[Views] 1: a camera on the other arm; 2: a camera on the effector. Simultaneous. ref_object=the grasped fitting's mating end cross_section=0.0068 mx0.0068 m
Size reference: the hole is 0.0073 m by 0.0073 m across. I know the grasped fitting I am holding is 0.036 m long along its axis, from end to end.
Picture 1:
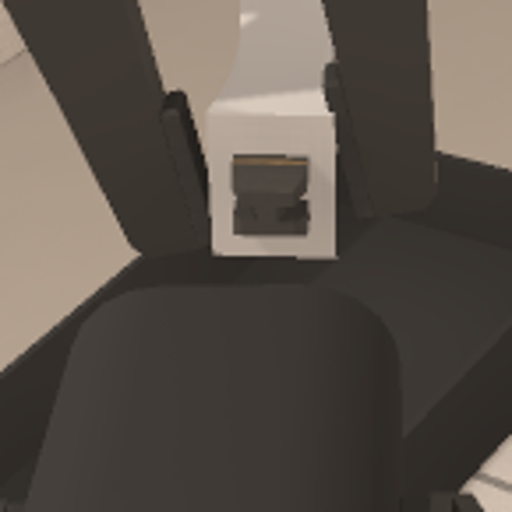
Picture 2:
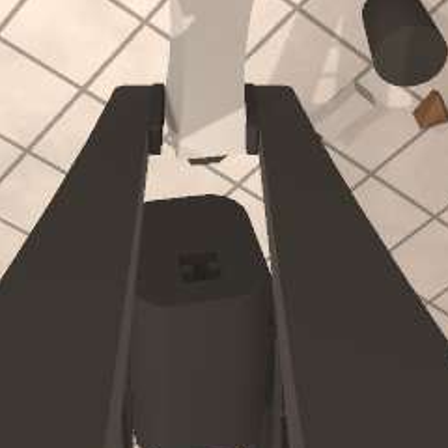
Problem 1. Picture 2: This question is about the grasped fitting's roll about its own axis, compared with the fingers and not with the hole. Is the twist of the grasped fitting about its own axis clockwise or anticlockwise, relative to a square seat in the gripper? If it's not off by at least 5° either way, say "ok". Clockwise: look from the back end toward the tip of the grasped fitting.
anticlockwise

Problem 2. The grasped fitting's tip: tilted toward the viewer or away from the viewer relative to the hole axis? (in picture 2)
away

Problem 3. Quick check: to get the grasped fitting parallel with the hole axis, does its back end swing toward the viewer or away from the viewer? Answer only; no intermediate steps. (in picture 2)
away

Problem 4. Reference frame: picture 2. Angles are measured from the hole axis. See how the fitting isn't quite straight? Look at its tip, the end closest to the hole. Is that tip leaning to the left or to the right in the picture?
Left

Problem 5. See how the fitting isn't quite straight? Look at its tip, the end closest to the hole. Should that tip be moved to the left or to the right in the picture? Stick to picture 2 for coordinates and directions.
Right

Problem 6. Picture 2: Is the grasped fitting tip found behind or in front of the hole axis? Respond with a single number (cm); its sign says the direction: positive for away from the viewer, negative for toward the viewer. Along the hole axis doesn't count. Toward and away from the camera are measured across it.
-0.22

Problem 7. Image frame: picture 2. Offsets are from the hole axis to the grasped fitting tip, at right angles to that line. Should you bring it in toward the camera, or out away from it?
Out away from it
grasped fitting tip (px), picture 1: (267, 214)
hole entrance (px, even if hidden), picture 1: (247, 383)
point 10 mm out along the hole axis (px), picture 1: (256, 320)
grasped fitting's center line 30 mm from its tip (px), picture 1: (293, 70)
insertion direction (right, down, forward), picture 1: [0.05, 0.51, -0.86]
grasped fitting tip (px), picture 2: (202, 156)
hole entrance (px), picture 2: (200, 266)
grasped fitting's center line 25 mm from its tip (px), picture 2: (207, 21)
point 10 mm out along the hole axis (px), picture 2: (200, 222)
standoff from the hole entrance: 2.53 cm
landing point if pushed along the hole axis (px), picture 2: (202, 275)
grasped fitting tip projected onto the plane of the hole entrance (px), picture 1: (245, 359)

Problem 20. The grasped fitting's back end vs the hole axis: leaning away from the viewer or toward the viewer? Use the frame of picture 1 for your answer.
toward
